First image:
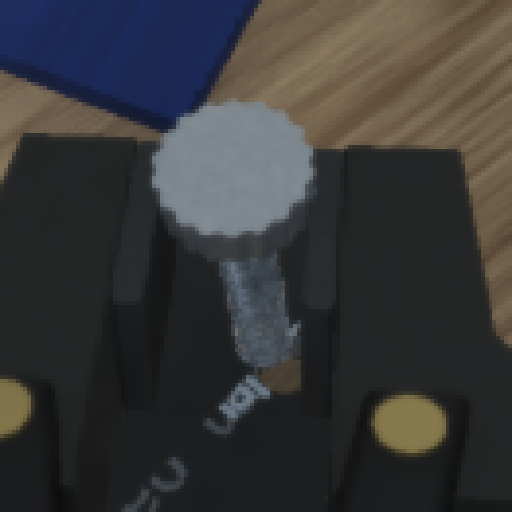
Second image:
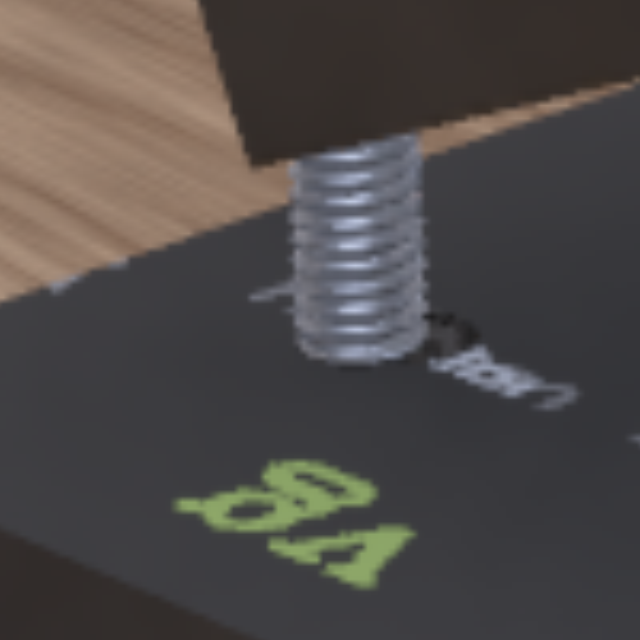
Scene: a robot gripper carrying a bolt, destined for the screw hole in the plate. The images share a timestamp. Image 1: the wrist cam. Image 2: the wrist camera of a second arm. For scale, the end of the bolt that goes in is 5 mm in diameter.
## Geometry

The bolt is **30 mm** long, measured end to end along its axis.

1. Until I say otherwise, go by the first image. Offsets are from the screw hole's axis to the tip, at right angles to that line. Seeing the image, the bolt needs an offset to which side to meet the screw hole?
The right

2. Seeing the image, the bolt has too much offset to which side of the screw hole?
The left

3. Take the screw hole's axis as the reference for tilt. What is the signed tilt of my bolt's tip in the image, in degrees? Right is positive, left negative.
2°

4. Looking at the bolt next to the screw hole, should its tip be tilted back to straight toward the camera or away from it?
Its tip should be tilted back away from the camera.

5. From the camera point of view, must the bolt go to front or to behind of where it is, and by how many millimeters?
To front, 1.8 mm

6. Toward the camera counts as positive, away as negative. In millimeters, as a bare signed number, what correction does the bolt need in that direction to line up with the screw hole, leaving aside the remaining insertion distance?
1.8
